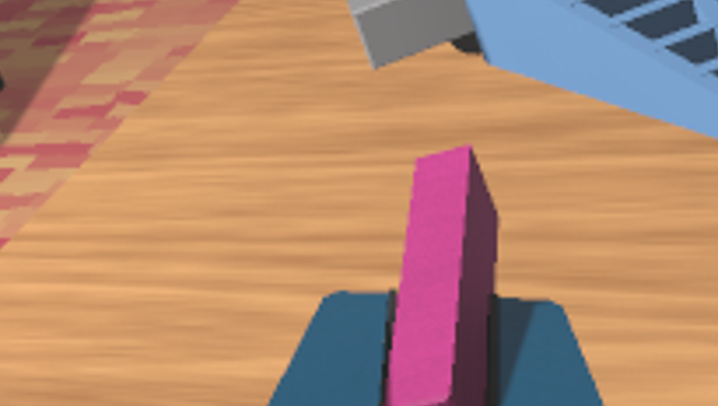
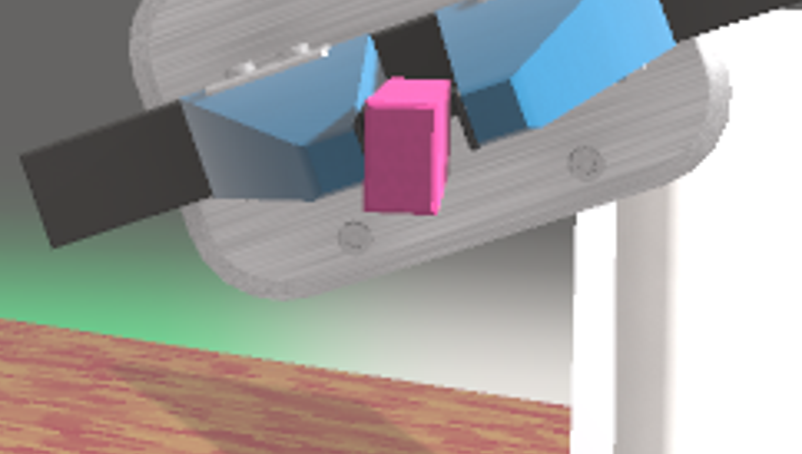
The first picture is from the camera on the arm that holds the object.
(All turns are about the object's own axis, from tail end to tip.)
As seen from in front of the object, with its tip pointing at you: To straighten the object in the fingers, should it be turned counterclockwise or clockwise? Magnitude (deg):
Counterclockwise, 21°
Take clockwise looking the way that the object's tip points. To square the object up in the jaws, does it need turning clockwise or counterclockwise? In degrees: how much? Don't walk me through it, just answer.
Clockwise, 21°
